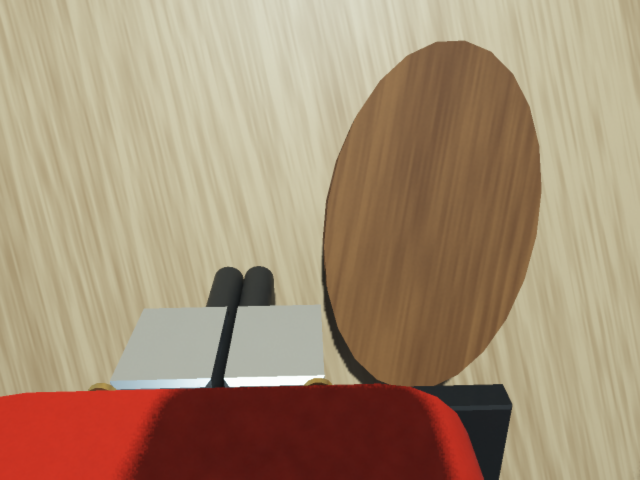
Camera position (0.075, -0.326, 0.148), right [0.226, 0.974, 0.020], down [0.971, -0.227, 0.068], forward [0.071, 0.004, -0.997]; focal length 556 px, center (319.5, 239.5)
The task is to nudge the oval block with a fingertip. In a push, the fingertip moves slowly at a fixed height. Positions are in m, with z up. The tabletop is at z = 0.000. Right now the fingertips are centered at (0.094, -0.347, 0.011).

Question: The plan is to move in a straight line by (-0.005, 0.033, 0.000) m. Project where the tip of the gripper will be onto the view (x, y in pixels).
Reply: (370, 246)

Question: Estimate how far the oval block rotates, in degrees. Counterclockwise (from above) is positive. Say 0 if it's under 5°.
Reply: 0

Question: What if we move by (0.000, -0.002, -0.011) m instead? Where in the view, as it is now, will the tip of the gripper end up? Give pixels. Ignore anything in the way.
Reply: (244, 292)
